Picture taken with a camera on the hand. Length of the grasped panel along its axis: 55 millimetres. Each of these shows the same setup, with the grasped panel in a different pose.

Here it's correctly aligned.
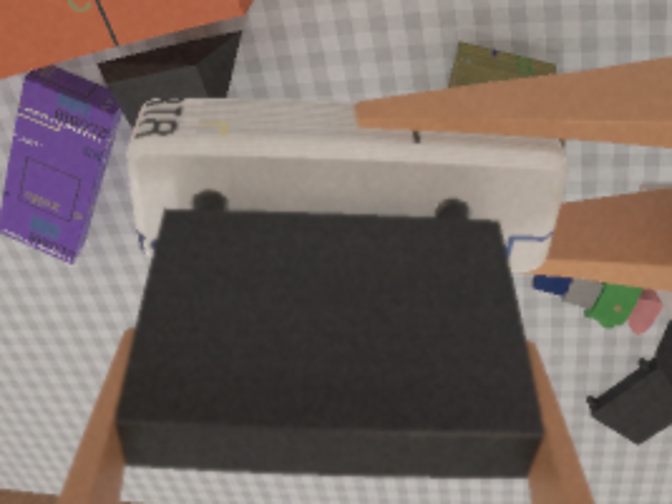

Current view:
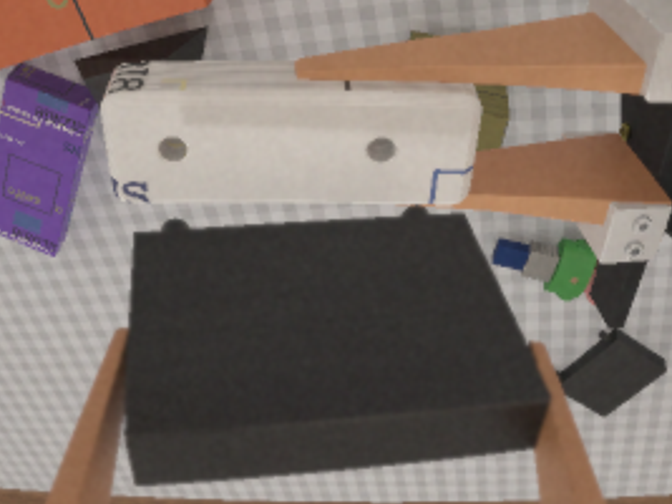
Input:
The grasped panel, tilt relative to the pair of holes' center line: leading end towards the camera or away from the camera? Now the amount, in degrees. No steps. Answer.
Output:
away, 3 deg

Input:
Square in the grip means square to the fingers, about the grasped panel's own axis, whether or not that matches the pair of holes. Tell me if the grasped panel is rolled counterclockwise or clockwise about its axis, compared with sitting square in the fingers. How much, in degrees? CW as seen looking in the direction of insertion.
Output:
0 deg

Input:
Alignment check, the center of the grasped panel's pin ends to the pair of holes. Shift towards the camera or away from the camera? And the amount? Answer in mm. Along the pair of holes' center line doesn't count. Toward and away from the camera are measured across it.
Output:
away, 2.5 mm
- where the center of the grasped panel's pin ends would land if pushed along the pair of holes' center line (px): [296, 140]
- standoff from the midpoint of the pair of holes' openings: 28.2 mm

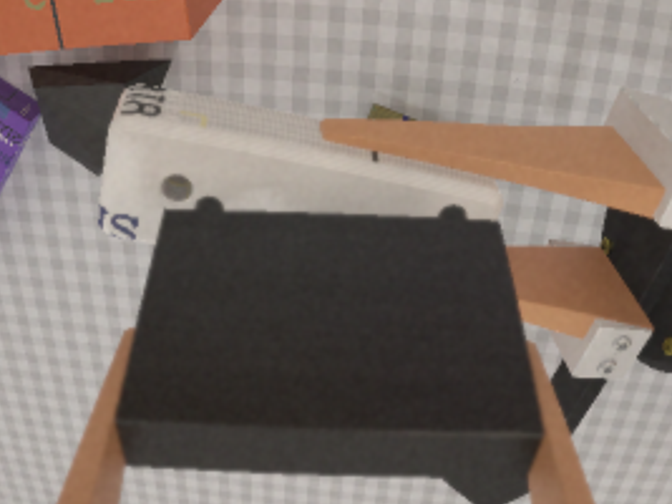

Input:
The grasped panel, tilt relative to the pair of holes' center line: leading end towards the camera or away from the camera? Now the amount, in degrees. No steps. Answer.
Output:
towards, 4 deg

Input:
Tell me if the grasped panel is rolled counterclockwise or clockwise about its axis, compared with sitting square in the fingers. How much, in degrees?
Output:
0 deg

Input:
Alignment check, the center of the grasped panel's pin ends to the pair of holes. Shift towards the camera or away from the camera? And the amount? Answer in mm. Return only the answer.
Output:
away, 7.2 mm
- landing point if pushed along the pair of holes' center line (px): [328, 177]
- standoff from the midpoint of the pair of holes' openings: 11.5 mm

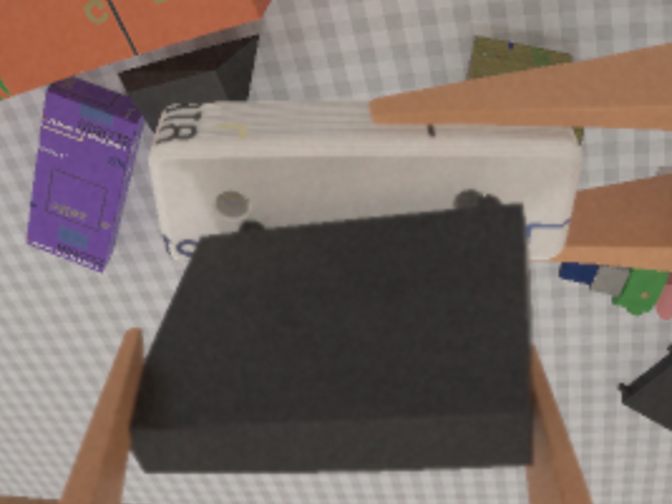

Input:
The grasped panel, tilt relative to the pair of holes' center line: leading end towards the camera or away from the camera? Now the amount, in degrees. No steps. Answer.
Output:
away, 3 deg

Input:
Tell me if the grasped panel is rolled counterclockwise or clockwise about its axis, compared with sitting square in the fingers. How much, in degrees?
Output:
counterclockwise, 16 deg

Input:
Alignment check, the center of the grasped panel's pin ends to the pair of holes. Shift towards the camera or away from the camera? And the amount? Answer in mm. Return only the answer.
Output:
towards, 0.2 mm
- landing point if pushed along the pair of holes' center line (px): [366, 205]
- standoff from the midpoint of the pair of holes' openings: 3.6 mm

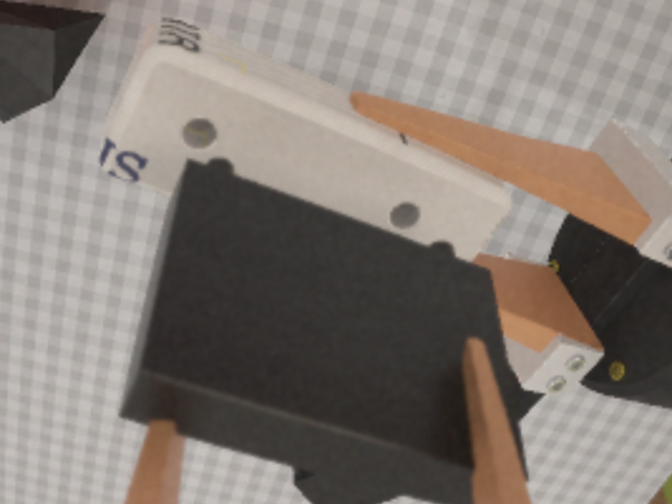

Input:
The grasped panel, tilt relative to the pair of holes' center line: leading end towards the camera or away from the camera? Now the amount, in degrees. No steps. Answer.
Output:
towards, 2 deg

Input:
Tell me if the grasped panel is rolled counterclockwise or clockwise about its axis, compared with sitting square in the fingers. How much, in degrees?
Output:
clockwise, 23 deg

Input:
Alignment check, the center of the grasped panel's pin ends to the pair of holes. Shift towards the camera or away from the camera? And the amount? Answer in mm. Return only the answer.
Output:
towards, 2.7 mm
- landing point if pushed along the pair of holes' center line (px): [328, 184]
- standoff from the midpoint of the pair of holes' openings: 8.6 mm

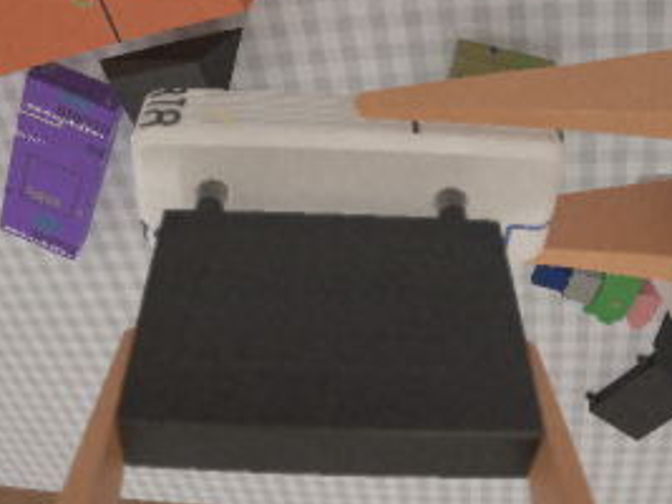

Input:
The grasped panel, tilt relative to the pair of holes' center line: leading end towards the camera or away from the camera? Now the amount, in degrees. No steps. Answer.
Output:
0 deg

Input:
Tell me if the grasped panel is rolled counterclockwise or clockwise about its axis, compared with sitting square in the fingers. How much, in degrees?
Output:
0 deg

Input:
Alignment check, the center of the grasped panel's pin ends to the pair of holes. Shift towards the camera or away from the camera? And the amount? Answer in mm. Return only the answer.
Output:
0.0 mm
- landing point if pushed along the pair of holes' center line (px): [331, 197]
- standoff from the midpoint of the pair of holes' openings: 3.5 mm

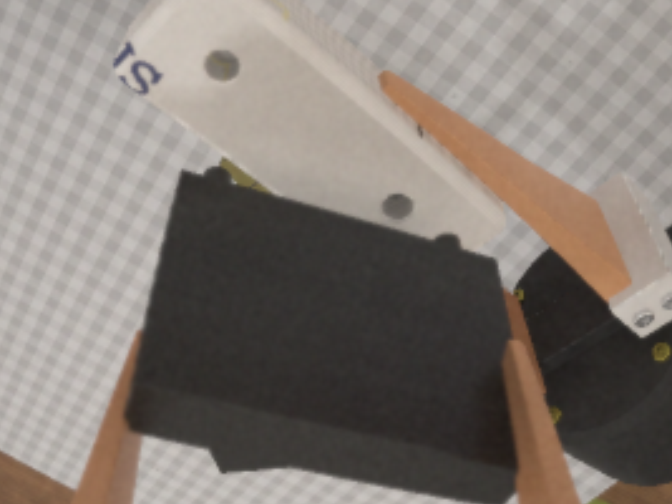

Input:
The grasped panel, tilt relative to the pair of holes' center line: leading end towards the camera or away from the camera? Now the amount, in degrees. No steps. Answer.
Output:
0 deg

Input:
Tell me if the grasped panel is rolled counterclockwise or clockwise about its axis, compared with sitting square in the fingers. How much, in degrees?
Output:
clockwise, 17 deg

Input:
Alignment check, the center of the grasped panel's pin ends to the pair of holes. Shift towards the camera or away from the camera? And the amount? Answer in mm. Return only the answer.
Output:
towards, 9.5 mm
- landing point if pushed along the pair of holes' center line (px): [335, 182]
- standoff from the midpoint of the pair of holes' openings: 8.4 mm

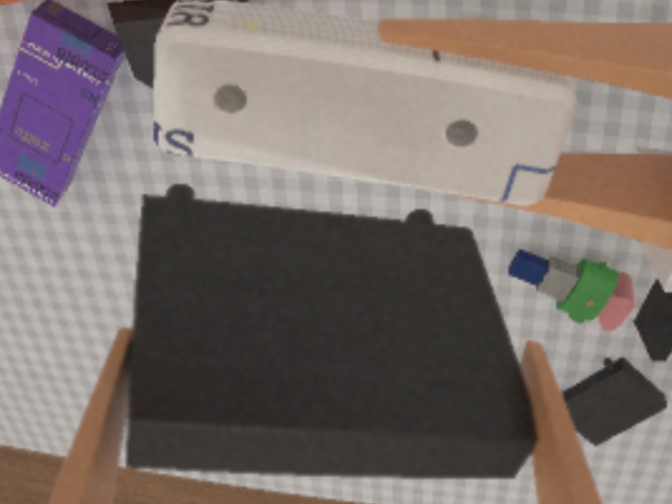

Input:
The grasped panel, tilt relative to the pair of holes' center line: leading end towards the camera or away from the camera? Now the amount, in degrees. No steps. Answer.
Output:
towards, 1 deg

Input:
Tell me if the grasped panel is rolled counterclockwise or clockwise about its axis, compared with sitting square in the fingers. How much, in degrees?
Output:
clockwise, 11 deg

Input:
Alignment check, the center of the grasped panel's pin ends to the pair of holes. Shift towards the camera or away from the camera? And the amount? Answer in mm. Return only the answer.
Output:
towards, 10.3 mm
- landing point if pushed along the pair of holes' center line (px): [308, 158]
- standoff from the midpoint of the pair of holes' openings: 15.4 mm
